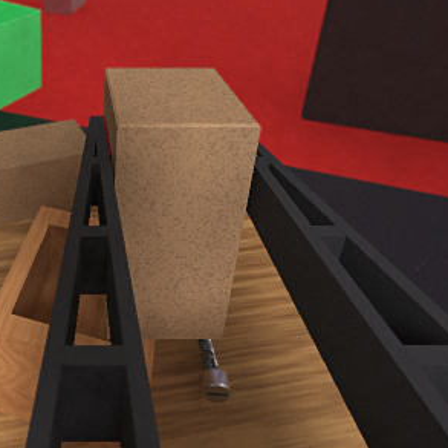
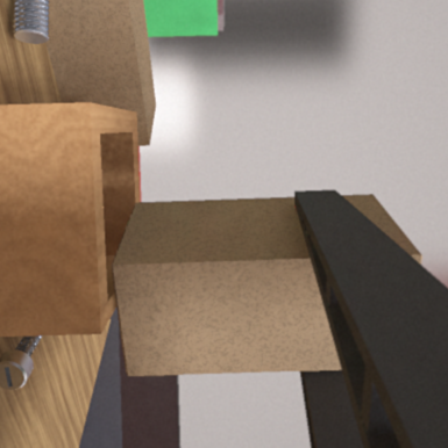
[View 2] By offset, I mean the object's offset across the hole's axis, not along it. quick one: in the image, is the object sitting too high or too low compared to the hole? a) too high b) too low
b
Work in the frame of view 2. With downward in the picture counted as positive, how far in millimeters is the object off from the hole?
+25 mm
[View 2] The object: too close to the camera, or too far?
Too far
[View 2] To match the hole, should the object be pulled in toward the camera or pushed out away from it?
Pulled in
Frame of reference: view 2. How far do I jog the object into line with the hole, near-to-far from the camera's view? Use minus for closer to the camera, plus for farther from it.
-7 mm
